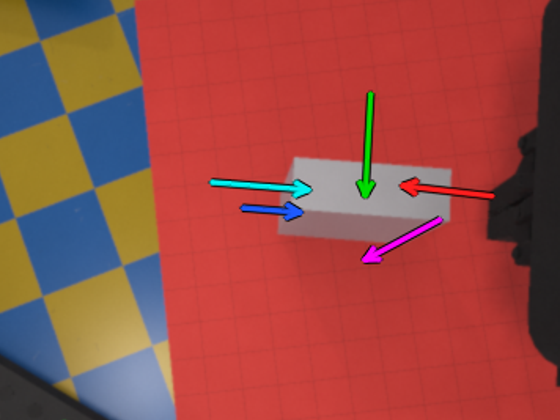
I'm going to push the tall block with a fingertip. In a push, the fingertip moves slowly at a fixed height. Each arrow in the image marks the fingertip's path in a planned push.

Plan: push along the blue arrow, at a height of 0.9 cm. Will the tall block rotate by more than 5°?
No.
